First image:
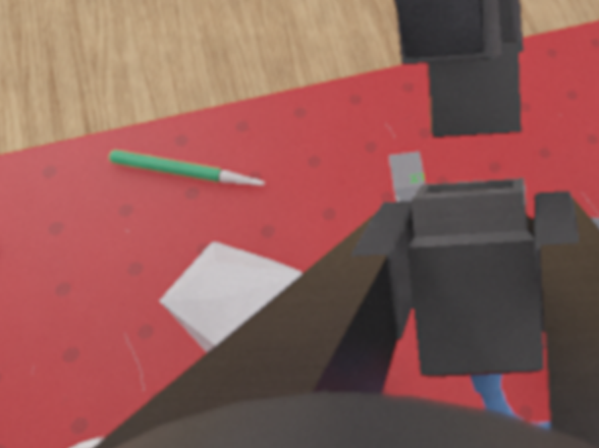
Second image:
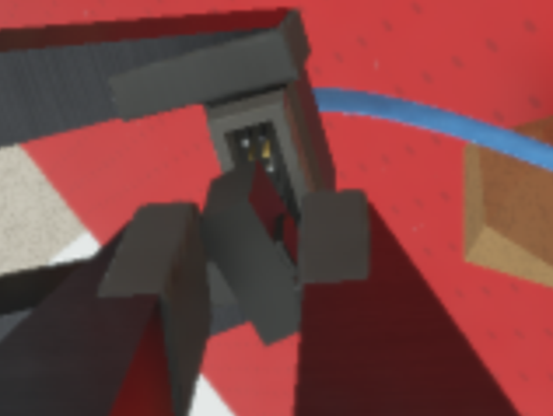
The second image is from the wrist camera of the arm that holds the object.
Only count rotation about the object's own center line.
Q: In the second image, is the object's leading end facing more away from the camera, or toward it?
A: Away

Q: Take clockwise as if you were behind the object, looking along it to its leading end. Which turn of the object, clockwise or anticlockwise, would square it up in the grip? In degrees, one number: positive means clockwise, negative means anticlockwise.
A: 23
